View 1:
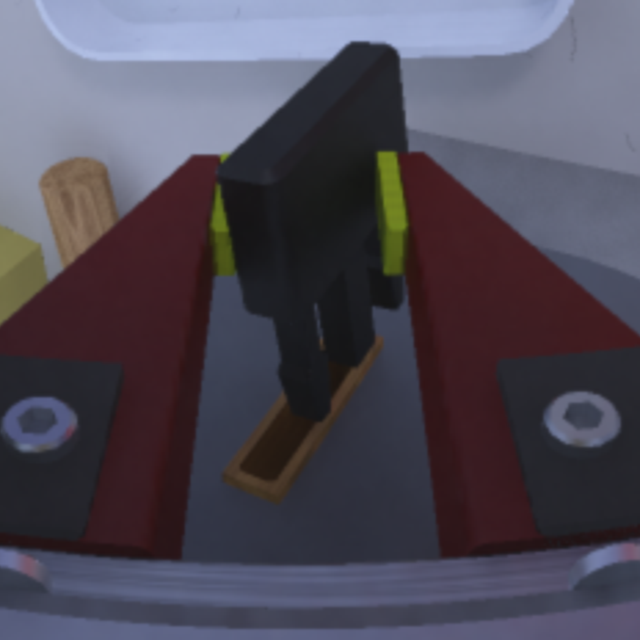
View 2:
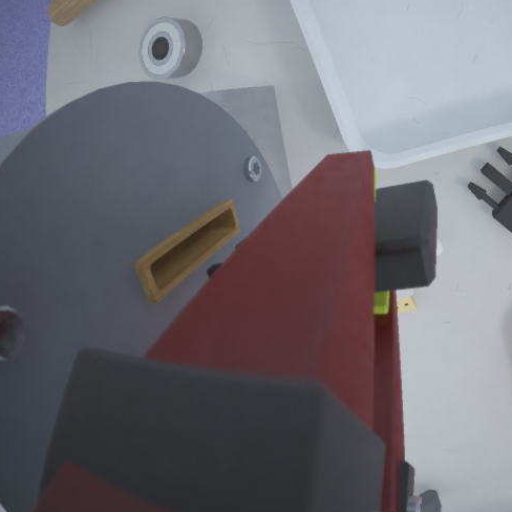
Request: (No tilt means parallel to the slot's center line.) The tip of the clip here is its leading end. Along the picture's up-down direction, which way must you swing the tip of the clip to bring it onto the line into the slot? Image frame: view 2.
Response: Upward
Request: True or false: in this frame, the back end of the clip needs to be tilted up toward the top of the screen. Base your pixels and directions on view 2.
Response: False
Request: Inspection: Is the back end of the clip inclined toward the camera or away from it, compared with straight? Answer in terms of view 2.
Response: The back end is inclined 3° toward the camera.
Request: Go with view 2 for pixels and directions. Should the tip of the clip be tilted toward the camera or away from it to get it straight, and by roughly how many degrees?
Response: Toward the camera, 3°
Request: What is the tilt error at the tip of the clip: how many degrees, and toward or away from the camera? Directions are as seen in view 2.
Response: 3° away from the camera
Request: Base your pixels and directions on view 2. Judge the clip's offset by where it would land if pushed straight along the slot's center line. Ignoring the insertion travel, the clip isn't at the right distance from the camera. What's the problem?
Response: It's too far from the camera.
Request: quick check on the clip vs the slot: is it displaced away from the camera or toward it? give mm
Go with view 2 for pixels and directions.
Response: away from the camera, 5.6 mm
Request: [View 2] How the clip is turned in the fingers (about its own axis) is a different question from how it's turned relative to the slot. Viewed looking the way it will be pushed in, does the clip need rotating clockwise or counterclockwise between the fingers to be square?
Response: counterclockwise
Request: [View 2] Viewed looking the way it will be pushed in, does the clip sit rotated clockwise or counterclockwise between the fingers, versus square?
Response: clockwise
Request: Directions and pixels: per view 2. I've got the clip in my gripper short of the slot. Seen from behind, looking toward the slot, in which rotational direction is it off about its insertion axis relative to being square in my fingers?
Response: Clockwise
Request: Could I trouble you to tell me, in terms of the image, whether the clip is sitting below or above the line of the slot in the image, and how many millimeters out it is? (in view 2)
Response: Below, 1.7 mm
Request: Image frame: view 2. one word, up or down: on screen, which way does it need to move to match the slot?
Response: up
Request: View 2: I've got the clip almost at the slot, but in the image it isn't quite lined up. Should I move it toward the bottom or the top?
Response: top
